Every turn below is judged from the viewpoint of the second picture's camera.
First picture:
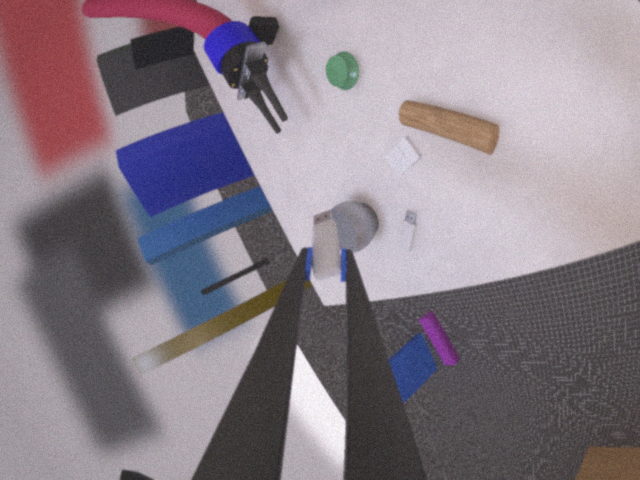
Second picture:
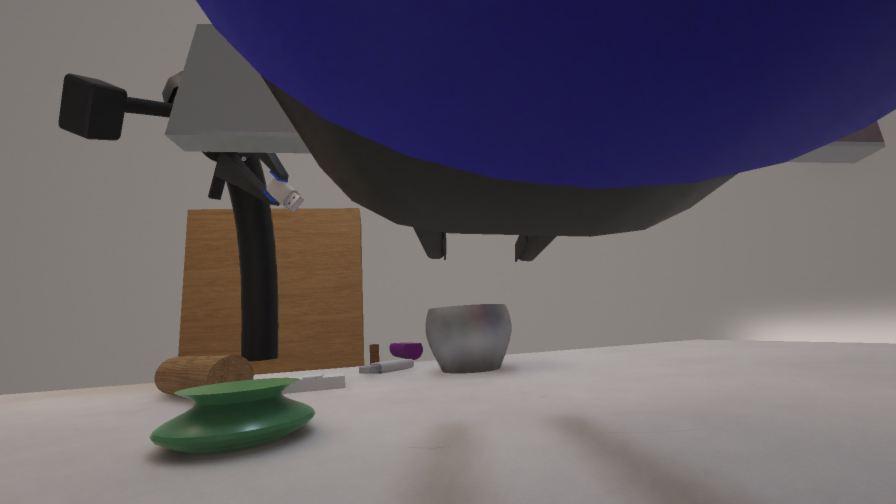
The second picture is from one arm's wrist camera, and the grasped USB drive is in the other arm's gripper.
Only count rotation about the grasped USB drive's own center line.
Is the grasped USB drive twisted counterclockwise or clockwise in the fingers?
Clockwise
